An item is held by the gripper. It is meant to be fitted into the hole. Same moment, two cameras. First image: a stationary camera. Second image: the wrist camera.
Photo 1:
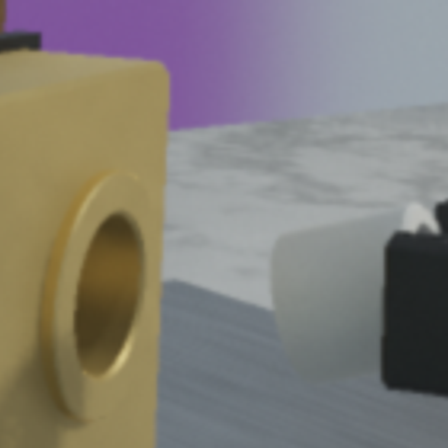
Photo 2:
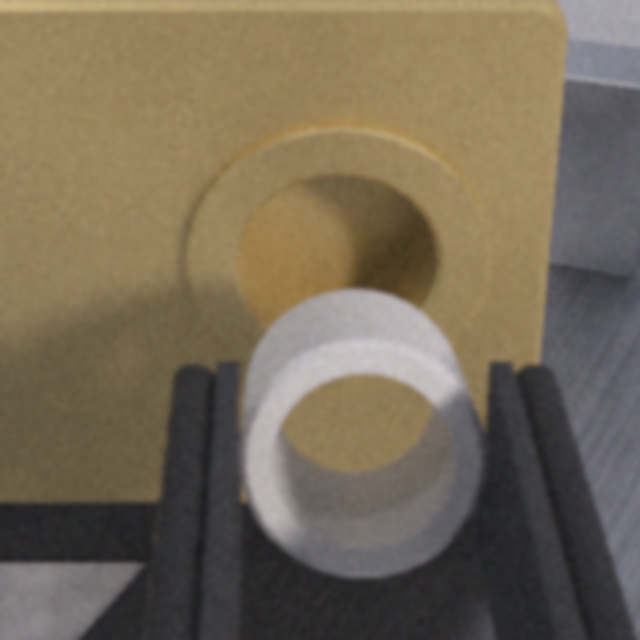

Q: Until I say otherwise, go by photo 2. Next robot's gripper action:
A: Tilt the item's rear end 18 degrees to the far side, pivoting on its leading end. Shift the item 1.9 mm to the far side. Then slide it straight in.
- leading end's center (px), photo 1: [302, 307]
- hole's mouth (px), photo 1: [111, 295]
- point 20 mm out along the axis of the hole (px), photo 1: [240, 313]
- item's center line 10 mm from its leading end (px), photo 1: [369, 293]
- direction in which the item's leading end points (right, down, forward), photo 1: [-0.90, 0.27, 0.35]
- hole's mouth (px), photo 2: [338, 266]
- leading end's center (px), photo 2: [353, 395]
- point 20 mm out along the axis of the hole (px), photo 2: [345, 362]
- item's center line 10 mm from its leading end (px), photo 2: [358, 426]
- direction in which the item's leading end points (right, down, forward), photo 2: [0.01, -0.11, 0.99]
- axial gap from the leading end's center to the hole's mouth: 28.8 mm
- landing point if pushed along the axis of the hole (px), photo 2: [341, 251]
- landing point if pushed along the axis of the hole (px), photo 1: [113, 281]
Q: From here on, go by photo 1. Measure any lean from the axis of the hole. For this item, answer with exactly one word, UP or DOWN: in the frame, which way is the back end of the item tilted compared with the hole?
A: UP
